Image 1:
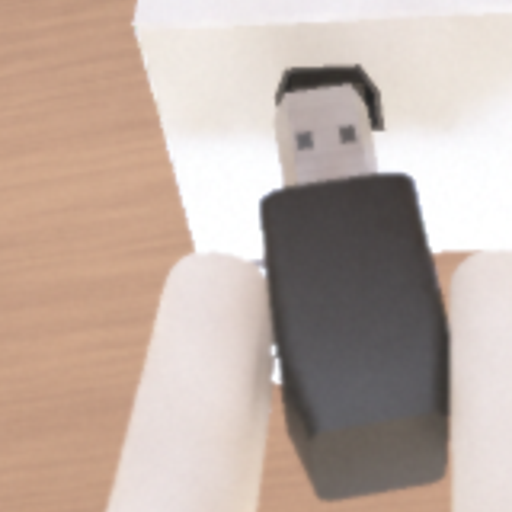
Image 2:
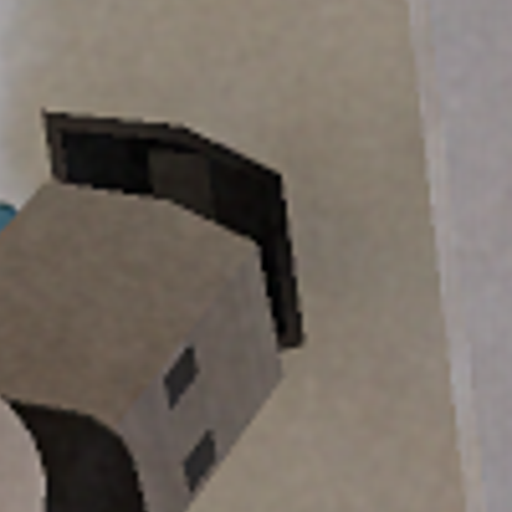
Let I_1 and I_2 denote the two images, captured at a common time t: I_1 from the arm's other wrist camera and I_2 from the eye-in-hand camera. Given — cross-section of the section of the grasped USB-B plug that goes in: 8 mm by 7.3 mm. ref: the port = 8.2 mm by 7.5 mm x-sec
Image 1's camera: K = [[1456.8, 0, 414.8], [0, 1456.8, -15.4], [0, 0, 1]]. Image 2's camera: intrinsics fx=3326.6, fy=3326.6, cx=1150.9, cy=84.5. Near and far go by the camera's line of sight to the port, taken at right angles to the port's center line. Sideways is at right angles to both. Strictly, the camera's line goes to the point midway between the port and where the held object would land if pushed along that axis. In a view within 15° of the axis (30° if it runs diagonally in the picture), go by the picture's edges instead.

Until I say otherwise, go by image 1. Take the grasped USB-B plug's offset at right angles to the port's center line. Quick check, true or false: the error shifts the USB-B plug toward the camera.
True
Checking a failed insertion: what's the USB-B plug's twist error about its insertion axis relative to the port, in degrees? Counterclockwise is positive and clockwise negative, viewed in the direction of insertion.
-3°
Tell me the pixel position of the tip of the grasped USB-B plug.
(319, 115)
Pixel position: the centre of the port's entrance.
(328, 100)
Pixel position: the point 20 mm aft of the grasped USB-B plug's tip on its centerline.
(354, 309)
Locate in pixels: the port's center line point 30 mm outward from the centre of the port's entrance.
(309, 402)
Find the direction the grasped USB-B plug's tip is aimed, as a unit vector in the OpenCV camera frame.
[-0.18, -0.67, 0.72]
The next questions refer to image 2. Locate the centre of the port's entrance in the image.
(177, 247)
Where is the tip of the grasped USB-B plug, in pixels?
(173, 289)
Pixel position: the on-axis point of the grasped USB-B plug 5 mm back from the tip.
(96, 385)
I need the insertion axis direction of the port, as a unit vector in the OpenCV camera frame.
[0.24, -0.41, 0.88]
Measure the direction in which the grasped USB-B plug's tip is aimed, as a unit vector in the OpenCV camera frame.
[0.25, -0.56, 0.79]
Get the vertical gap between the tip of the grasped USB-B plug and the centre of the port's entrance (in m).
0.0034
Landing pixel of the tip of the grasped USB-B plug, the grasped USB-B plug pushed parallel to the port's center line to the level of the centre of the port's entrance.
(222, 243)
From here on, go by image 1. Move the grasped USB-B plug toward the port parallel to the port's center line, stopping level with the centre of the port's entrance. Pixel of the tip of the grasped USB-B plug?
(321, 87)
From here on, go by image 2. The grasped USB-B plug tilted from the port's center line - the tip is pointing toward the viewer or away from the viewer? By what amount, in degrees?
8 deg toward
